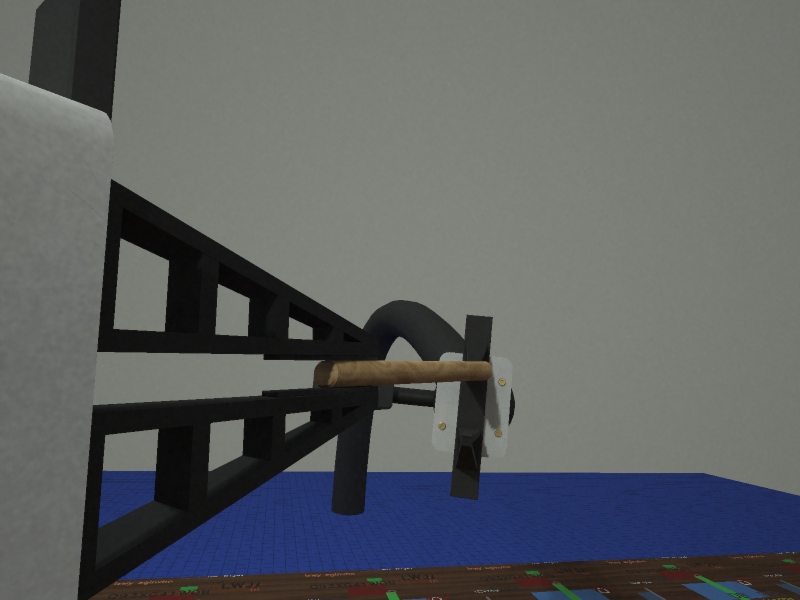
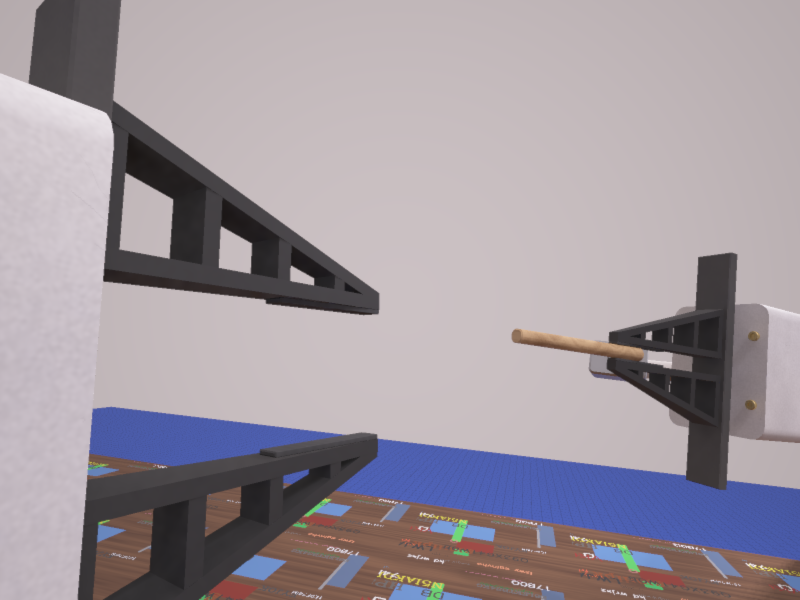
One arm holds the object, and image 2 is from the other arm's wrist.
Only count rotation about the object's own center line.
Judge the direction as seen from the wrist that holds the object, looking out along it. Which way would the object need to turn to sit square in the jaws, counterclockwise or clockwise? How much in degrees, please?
4° clockwise
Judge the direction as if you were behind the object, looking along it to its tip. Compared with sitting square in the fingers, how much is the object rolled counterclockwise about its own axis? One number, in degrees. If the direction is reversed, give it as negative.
+4
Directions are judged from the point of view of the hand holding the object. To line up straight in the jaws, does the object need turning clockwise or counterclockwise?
clockwise
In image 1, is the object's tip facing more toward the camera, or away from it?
away
